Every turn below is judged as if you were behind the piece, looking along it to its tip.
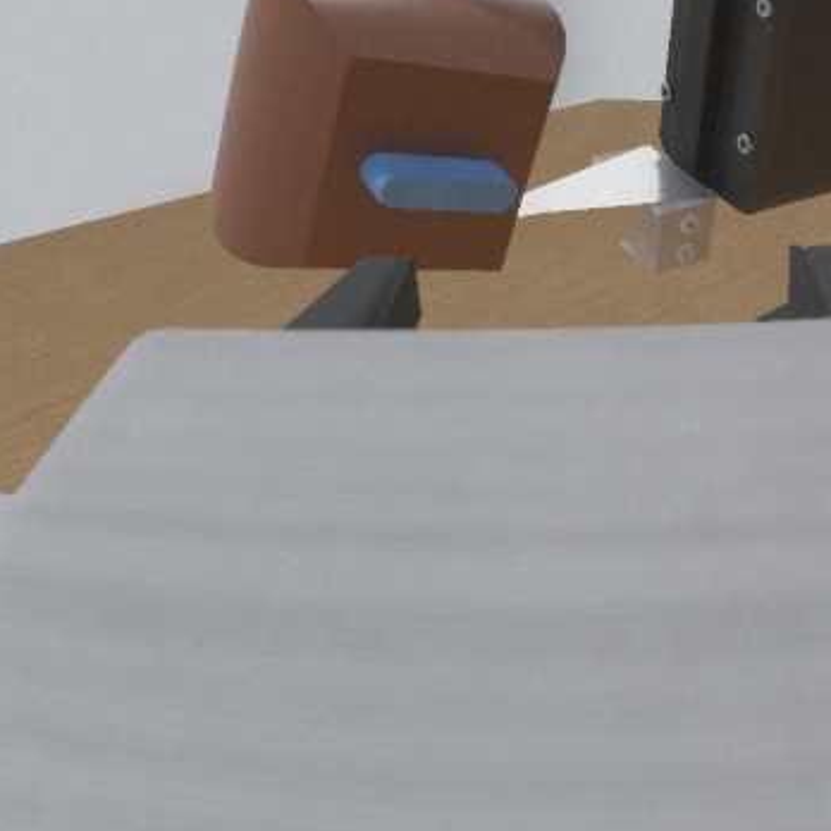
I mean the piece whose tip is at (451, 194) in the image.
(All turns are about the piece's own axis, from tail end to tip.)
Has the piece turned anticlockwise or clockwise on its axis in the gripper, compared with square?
Anticlockwise

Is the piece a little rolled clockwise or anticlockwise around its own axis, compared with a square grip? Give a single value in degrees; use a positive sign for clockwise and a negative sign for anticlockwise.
-15
